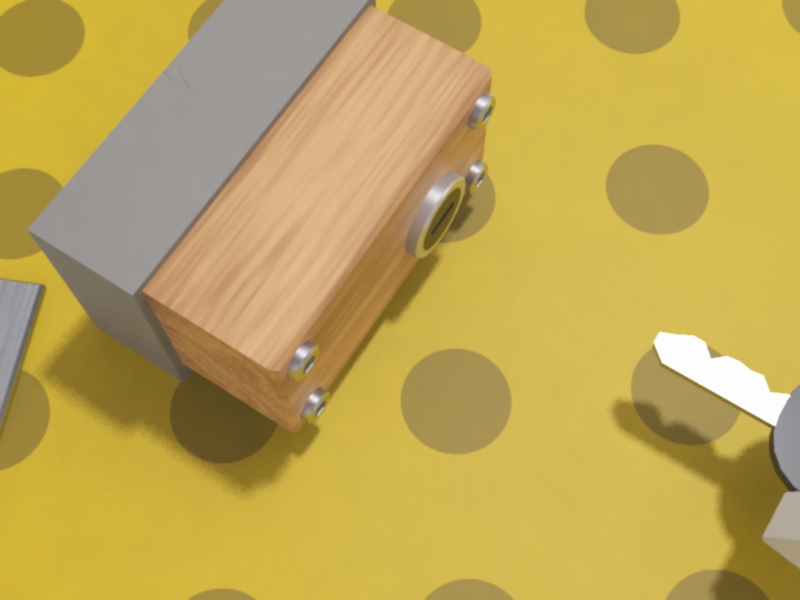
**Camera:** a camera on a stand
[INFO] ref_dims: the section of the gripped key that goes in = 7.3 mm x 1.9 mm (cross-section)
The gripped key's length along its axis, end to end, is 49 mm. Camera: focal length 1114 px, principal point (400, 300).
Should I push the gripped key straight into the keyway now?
Yes. It's lined up and straight, so push it straight in.
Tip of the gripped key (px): (655, 339)
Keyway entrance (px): (442, 219)
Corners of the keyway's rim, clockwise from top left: (453, 200), (452, 206), (431, 237), (431, 231)
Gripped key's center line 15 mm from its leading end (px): (732, 382)
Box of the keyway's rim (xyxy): [431, 200, 453, 237]
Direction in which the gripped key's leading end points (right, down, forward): [-0.84, -0.49, 0.22]
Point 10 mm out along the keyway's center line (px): (488, 244)
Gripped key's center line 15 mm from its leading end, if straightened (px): (732, 382)
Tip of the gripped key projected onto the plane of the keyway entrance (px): (442, 219)
